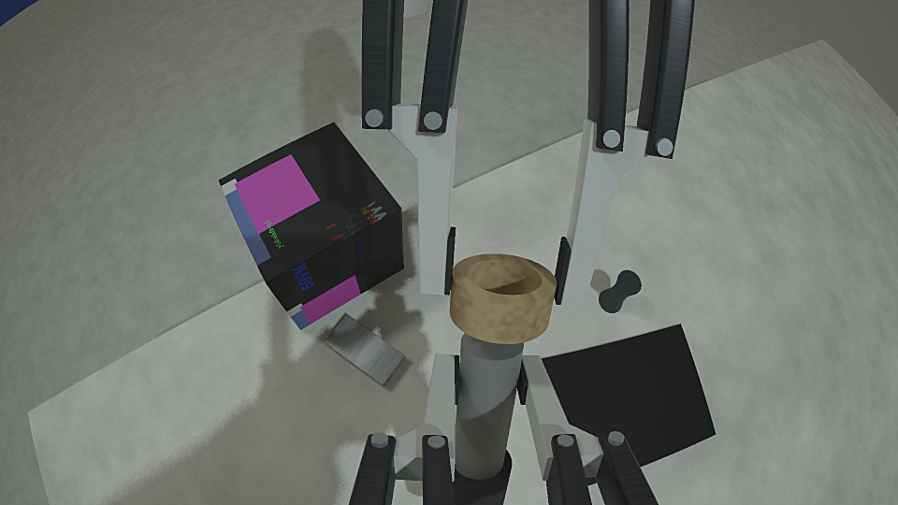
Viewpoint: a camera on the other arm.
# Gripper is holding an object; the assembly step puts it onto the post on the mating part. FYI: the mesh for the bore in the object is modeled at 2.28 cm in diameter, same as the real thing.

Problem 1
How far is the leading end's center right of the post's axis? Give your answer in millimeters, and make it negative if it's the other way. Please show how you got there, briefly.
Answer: Leading end at (499, 314), post at (492, 342)
Gap along the axis ≈ 13.4 mm
Pushed straight on, it lands at (495, 349)
Its miss has a component of 3.8 px right
Scale that way ≈ 2.97 px/mm
Offset = 3.8 / 2.97 = 1.3 mm
Final answer: +1.3

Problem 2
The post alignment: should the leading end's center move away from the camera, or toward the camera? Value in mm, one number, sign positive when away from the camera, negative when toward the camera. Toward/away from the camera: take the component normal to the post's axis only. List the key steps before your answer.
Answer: Leading end at (499, 314), post at (492, 342)
Gap along the axis ≈ 13.4 mm
Pushed straight on, it lands at (495, 349)
Its miss has a component of 6.9 px toward the camera
Scale that way ≈ 1.64 px/mm
Offset = 6.9 / 1.64 = 4.2 mm
Final answer: +4.2

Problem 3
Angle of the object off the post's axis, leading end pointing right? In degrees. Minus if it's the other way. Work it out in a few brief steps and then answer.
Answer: Leading end at (499, 314)
10 mm back along its center line: (503, 287)
If it were straight, that would be at (502, 286)
The difference has a component of 0.7 px right
At about 3.26 px/mm, that's 0.7 / 3.26 = 0.2 mm
Its back end leans asin(0.2 / 10) = 1° that way, so its leading end points left
Final answer: -1

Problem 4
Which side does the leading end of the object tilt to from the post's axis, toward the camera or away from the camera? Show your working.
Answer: If it were straight, the object would be seen about 60° from end-on
It's seen about 58° from end-on
Its back end leans 60 - 58 = 2° toward the camera, so its leading end points away from the camera
Final answer: Away
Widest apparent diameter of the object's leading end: 100 px
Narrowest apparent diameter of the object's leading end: 53 px
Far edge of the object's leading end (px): (501, 290)
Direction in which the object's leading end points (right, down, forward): [-0.05, 0.91, 0.41]
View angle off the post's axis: 57°
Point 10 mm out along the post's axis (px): (495, 316)
